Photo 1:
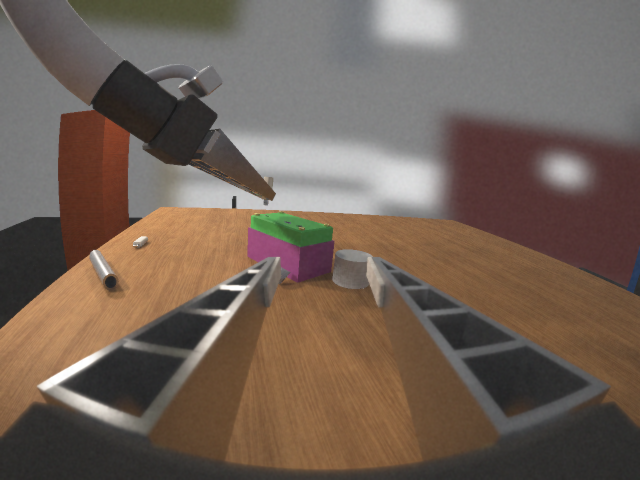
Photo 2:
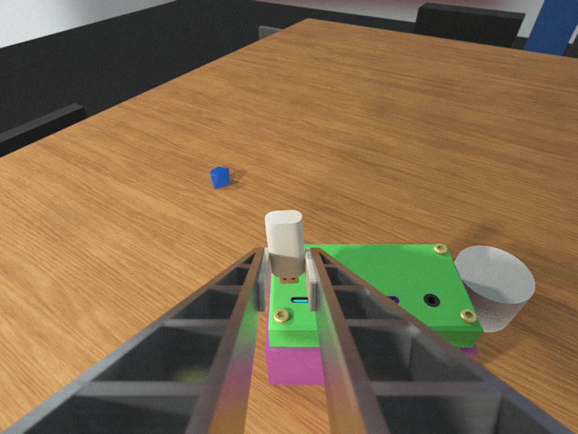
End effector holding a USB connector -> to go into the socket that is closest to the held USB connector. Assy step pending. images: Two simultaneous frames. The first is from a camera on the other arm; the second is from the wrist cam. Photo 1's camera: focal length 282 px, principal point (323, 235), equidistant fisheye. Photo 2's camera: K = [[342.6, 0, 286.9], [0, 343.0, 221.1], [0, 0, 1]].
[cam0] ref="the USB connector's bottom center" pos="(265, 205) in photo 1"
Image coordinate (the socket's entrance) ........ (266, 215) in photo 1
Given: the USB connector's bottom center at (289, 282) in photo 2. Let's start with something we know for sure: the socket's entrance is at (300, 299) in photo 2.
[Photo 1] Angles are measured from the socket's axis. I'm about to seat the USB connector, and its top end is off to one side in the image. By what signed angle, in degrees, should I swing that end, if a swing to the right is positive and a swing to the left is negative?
-3°
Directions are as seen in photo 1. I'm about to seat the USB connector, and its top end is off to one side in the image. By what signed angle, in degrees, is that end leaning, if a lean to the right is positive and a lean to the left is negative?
3°
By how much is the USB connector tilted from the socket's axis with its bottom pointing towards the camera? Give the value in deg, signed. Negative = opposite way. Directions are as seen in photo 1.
6
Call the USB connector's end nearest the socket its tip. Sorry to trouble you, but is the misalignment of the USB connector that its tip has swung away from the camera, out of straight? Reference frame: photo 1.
No
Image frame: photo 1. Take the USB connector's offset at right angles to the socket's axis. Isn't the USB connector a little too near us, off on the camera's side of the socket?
No
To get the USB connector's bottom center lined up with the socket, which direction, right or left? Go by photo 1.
Right
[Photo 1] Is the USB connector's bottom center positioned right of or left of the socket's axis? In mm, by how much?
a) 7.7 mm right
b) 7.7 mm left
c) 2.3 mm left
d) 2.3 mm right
c
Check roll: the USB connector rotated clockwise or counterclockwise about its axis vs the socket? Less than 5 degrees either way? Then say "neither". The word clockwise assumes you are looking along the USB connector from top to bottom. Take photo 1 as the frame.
neither
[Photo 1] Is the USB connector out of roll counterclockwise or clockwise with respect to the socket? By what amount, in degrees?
Counterclockwise, 1 degree
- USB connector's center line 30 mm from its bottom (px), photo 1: (268, 181)
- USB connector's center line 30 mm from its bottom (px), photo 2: (284, 227)
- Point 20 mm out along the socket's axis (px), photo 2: (301, 272)
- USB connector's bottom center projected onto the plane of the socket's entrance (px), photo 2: (289, 298)
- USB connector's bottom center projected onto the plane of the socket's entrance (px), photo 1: (265, 215)
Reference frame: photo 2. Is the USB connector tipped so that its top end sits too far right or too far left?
left
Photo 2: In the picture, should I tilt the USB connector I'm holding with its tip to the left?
Yes
